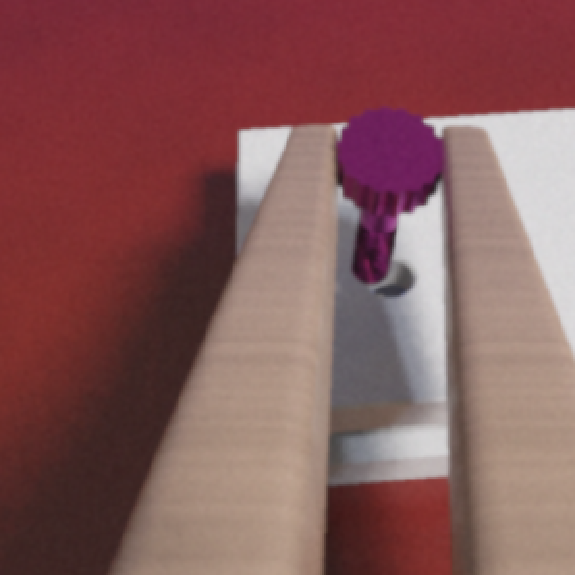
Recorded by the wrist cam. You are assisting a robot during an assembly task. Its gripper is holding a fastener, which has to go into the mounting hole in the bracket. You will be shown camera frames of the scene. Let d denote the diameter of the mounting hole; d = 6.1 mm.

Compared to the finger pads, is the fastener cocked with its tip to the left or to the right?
left
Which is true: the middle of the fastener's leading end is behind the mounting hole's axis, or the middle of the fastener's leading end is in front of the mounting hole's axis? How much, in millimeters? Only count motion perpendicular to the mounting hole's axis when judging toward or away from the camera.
2 mm in front
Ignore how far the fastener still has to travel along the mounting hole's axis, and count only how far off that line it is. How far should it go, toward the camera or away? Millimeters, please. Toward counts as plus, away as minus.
-2 mm
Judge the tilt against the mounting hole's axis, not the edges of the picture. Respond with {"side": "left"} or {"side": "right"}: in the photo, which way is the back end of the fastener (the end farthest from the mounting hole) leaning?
{"side": "right"}
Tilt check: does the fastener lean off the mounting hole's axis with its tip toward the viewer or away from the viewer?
away
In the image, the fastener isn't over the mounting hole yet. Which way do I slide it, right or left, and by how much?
Right, 3 mm
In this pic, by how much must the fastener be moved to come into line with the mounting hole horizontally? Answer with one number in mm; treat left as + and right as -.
-3 mm
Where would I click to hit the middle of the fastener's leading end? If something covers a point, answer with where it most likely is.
[370, 269]
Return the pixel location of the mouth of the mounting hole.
[390, 276]
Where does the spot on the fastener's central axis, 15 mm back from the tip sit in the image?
[382, 199]
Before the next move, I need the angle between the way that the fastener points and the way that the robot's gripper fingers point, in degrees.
85
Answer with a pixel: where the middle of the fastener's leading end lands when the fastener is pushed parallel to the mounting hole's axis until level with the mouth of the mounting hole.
[371, 291]
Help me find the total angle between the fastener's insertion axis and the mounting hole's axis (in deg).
8
